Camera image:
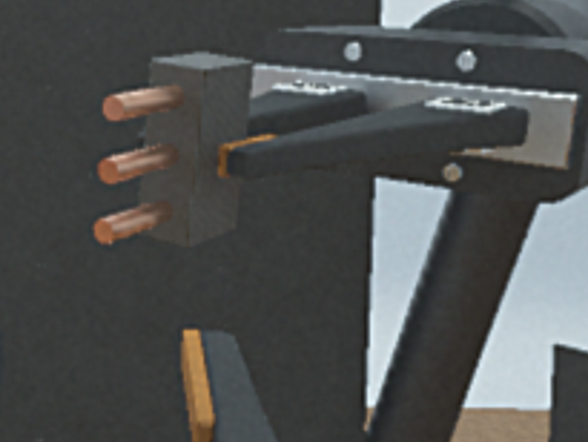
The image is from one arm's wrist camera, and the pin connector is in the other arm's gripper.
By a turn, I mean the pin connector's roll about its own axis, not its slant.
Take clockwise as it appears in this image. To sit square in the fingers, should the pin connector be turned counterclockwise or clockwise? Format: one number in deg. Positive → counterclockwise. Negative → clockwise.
3.6

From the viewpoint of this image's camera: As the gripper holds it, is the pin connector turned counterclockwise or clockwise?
Clockwise
